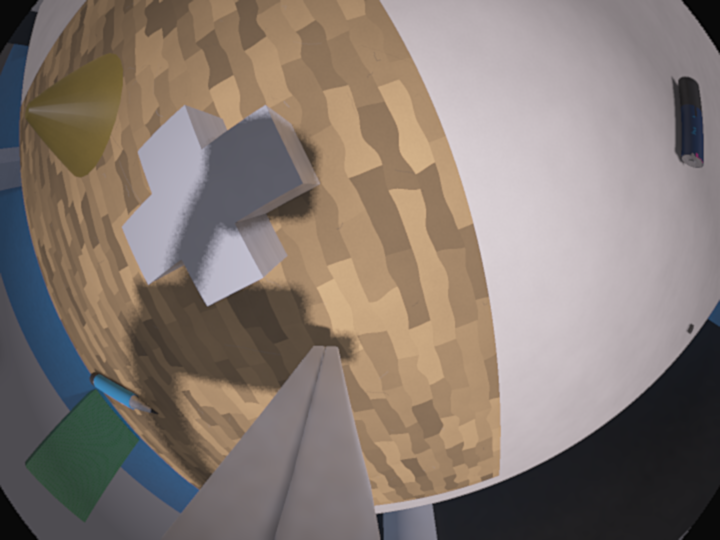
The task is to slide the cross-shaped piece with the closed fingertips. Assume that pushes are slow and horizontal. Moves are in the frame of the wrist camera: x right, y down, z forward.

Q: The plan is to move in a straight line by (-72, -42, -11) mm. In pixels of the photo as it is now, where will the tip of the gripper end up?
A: (160, 256)

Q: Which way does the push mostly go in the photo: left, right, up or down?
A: left

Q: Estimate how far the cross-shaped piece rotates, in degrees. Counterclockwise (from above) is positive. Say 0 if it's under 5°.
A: -43
